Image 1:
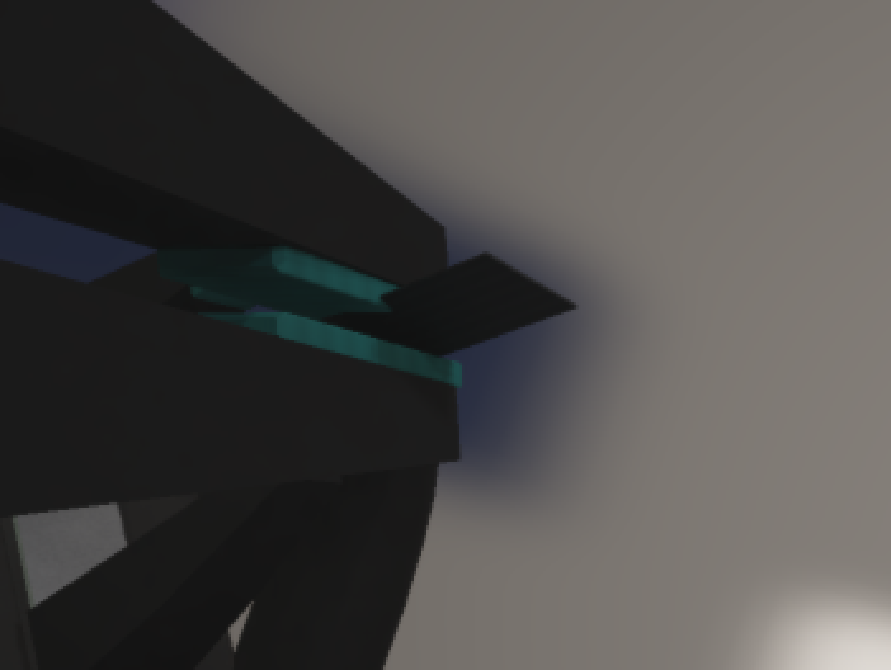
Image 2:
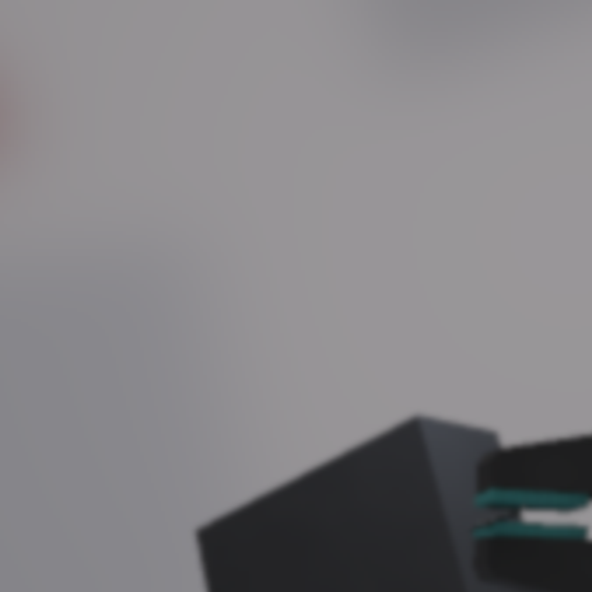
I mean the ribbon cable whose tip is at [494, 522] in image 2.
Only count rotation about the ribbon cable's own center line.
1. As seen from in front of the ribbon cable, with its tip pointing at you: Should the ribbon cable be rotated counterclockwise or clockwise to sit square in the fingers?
clockwise
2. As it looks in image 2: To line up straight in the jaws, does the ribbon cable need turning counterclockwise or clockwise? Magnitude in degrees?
19° clockwise
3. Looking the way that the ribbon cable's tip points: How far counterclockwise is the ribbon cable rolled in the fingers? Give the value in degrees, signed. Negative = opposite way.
-19
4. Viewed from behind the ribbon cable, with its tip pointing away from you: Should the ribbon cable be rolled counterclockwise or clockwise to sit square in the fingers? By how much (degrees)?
19° counterclockwise
